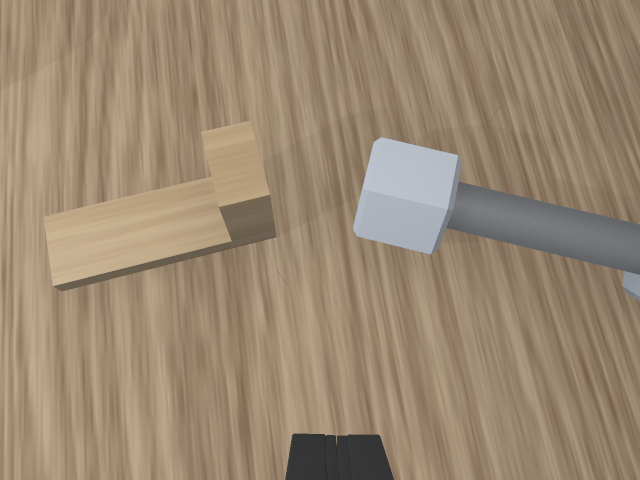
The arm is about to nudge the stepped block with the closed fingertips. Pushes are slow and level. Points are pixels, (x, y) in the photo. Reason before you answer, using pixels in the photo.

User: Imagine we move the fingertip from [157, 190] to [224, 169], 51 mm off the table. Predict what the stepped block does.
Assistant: Center of mass: [196, 208]
The line of the push goes through the center of mass.
That leaves almost no lever to turn it.
Answer: It slides along with almost no turn.
